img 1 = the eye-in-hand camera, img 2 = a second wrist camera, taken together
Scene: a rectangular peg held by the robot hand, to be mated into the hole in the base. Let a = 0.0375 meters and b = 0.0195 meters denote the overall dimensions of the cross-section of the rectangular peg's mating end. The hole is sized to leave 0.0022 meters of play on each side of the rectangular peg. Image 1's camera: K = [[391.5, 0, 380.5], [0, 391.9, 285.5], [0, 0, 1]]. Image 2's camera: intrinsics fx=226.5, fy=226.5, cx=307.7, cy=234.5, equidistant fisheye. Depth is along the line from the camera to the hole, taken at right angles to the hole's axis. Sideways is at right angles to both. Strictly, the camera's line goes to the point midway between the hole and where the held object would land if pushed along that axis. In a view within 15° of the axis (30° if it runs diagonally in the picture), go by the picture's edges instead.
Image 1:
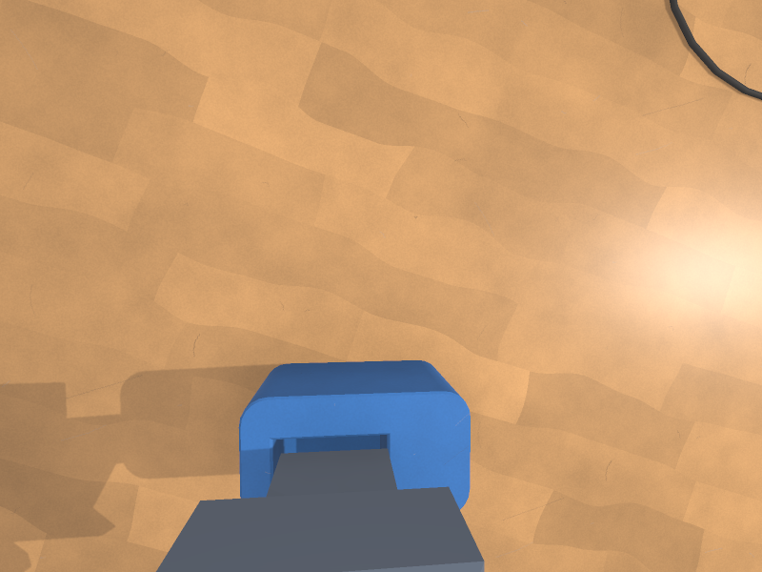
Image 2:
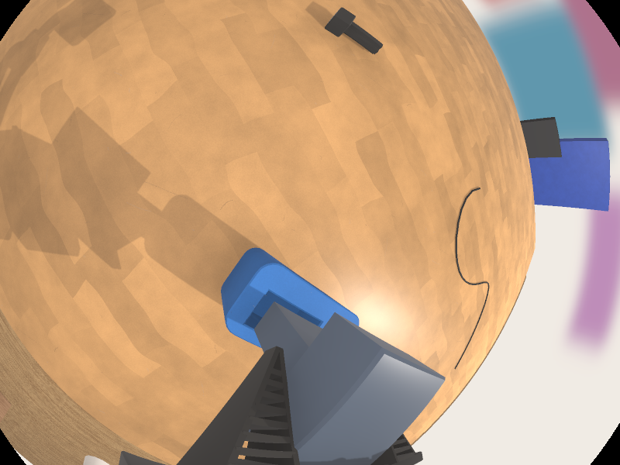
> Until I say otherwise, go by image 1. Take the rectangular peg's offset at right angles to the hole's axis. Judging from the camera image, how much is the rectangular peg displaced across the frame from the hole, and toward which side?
2 mm toward the right
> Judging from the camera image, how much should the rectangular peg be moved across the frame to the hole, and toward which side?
2 mm toward the left
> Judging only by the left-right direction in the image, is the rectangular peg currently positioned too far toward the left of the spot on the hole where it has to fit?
No
